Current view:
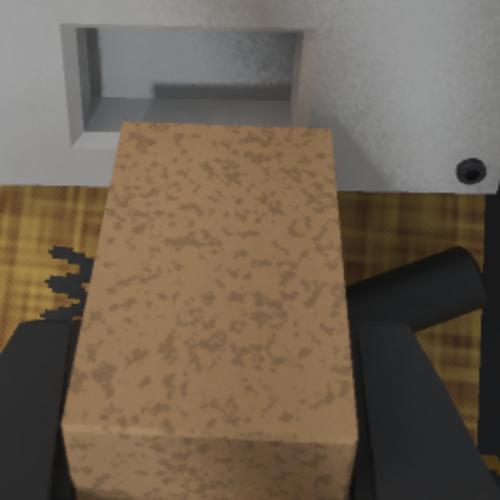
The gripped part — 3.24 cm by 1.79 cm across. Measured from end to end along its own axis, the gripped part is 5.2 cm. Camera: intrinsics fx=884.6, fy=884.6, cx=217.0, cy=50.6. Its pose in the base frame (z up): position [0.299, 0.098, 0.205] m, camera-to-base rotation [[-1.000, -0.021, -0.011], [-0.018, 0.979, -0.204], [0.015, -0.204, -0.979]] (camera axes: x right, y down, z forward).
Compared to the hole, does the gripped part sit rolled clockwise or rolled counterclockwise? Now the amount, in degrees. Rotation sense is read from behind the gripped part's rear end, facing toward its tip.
counterclockwise, 1.0°
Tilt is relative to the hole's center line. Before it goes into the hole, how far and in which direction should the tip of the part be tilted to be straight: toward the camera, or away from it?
2.1° away from the camera
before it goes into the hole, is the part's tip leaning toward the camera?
yes
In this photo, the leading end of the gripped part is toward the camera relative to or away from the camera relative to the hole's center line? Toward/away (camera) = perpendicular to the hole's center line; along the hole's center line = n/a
away
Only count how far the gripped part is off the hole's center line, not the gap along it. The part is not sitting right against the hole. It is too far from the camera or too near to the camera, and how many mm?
Too far from the camera, by 12.0 mm.
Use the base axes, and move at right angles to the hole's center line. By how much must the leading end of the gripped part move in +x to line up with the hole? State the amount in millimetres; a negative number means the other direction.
+6.1
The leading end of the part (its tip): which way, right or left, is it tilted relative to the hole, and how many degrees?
Right, 2.5°
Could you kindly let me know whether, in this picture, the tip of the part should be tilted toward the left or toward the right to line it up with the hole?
The tip should be tilted toward the left.
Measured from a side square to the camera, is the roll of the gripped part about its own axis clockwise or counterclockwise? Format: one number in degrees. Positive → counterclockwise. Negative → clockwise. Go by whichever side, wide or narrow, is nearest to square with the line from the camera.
+1.6
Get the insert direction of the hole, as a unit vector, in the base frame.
[0.00, -0.72, -0.69]
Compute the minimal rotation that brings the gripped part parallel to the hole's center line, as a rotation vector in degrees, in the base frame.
[2, -2, 2]
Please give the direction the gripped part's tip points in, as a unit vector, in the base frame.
[-0.04, -0.74, -0.67]
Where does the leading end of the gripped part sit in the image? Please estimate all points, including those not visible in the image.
(225, 165)
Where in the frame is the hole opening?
(189, 91)
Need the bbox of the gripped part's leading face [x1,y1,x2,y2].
[126, 122, 327, 205]
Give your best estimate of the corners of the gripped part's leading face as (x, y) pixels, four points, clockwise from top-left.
(126, 122), (327, 129), (319, 205), (132, 198)
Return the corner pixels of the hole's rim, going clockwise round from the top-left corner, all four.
(73, 34), (305, 39), (295, 143), (82, 139)
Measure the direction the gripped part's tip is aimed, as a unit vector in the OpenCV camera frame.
[0.05, -0.59, 0.81]
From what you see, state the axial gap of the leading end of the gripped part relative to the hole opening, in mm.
3.6 mm
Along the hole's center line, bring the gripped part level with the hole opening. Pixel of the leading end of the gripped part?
(225, 150)
